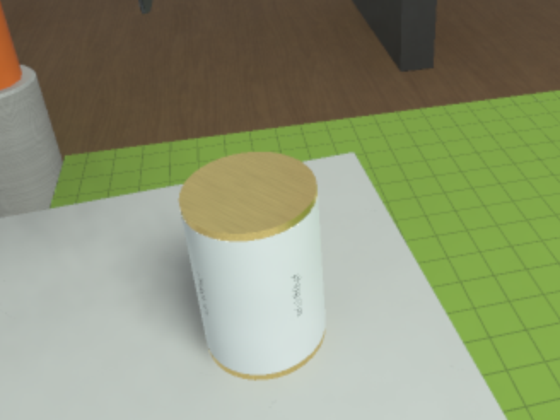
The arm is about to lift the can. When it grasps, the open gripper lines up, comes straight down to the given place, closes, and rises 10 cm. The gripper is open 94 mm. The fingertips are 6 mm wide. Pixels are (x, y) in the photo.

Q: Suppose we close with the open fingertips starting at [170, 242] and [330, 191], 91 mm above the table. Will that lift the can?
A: Yes
